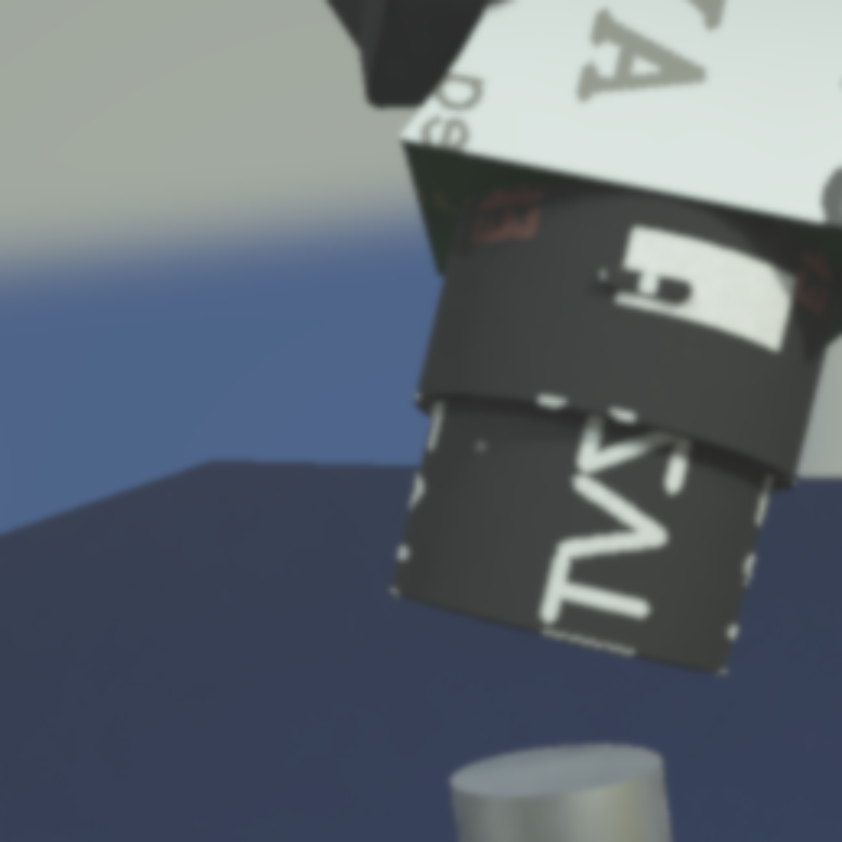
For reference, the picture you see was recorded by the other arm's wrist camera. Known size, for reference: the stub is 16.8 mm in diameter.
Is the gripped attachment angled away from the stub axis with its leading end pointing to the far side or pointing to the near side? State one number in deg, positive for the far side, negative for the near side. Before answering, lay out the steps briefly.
If it were straight, the gripped attachment would be seen about 85° from end-on
It's seen about 88° from end-on
Its back end leans 88 - 85 = 3° to the far side, so its leading end points to the near side
Final answer: -3
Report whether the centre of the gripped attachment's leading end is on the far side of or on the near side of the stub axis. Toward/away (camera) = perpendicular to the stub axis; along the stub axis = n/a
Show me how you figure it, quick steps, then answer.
Leading end at (553, 632), stub at (554, 768)
Gap along the axis ≈ 10.7 mm
Pushed straight on, it lands at (569, 759)
Its miss has a component of 7.0 px to the far side
Scale that way ≈ 2.67 px/mm
Offset = 7.0 / 2.67 = 2.6 mm
Final answer: Far side
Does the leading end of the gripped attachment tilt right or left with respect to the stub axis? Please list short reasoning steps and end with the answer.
Leading end at (553, 632)
50 mm back along its center line: (697, 37)
If it were straight, that would be at (478, 21)
The difference has a component of 219.5 px right
At about 12.53 px/mm, that's 219.5 / 12.53 = 17.5 mm
Its back end leans asin(17.5 / 50) = 20° that way, so its leading end points left
Final answer: Left
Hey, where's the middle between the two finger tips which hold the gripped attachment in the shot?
(730, 43)
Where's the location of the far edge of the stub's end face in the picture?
(552, 747)
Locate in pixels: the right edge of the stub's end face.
(660, 757)
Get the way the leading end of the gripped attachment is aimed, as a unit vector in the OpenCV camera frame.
[-0.23, 0.97, 0.01]
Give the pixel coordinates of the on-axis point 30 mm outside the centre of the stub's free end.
(508, 396)
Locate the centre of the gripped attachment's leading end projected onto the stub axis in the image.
(538, 636)
